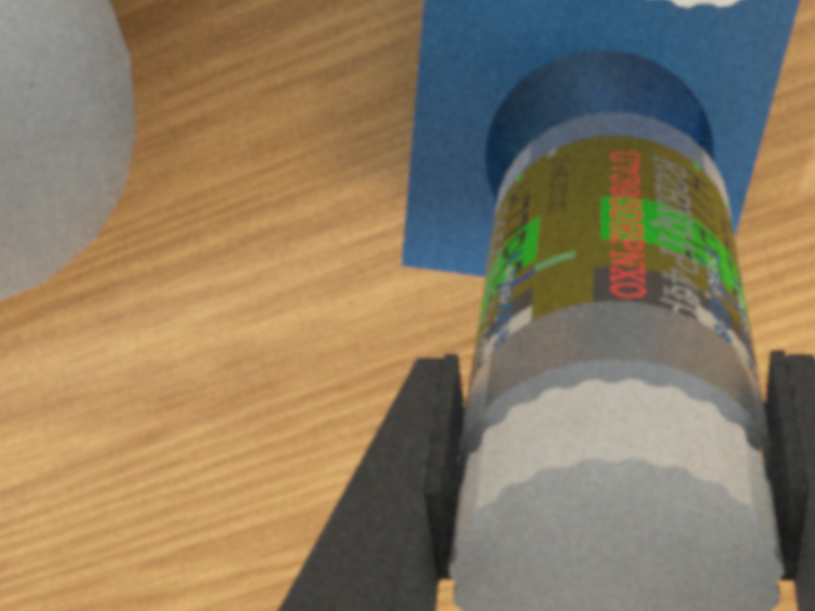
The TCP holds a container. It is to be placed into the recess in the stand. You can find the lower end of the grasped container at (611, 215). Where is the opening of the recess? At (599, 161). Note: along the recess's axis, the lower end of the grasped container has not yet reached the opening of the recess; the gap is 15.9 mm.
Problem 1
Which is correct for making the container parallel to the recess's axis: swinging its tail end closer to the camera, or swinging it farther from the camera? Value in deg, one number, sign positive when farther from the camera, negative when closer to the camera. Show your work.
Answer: If it were straight, the container would be seen about 28° from end-on
It's seen about 28° from end-on
Its tail end leans 28 - 28 = 0°
Final answer: 0

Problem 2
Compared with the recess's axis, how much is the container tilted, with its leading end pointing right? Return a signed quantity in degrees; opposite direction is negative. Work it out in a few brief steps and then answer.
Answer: Leading end at (611, 215)
50 mm back along its center line: (613, 423)
If it were straight, that would be at (621, 423)
The difference has a component of 8.1 px left
At about 8.78 px/mm, that's 8.1 / 8.78 = 0.9 mm
Its tail end leans asin(0.9 / 50) = 1° that way, so its leading end points right
Final answer: 1

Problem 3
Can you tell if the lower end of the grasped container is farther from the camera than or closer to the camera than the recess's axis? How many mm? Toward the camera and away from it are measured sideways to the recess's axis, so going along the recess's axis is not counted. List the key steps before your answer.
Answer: Leading end at (611, 215), recess at (599, 161)
Gap along the axis ≈ 15.9 mm
Pushed straight in, it lands at (609, 167)
Its miss has a component of 6.7 px farther from the camera
Scale that way ≈ 5.8 px/mm
Offset = 6.7 / 5.8 = 1.2 mm
Final answer: Farther, 1.2 mm
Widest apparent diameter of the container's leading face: 203 px
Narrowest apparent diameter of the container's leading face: 180 px
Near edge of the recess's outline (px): (594, 50)
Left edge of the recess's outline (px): (485, 167)
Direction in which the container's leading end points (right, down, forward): [0.05, -0.59, 0.80]
